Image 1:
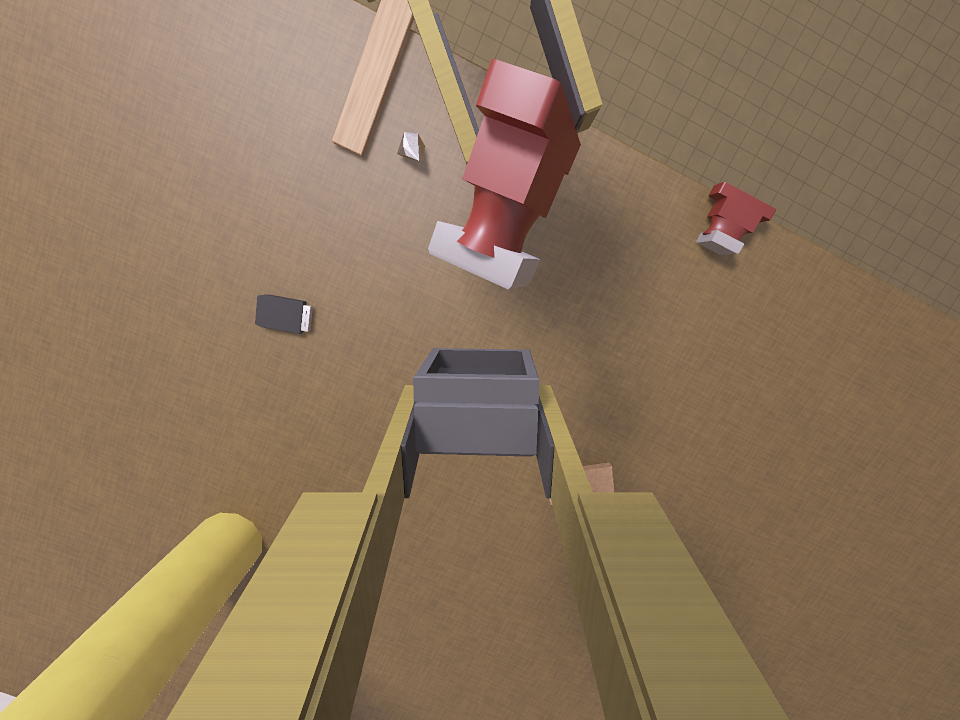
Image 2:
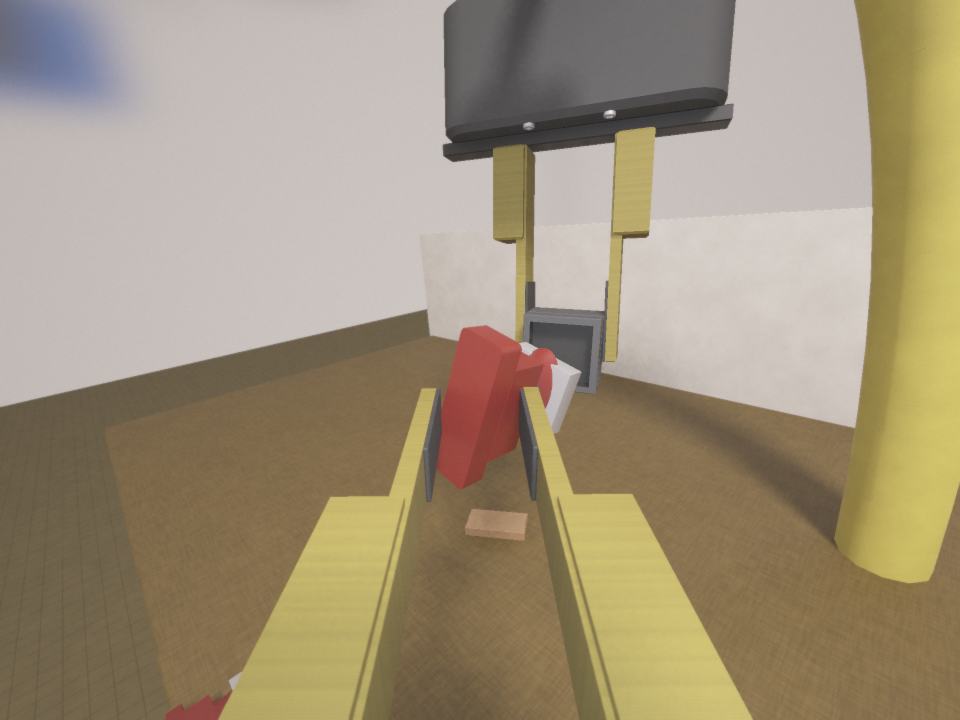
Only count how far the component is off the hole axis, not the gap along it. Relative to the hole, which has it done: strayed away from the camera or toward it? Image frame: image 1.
away
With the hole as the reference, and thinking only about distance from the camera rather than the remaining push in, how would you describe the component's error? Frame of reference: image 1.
Further from the camera than the target
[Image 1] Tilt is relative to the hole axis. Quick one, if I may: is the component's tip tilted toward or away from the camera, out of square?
Away
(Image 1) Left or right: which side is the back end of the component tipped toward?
Right
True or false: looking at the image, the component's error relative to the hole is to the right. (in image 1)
True
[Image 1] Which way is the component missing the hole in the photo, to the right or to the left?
It's missing it to the right.
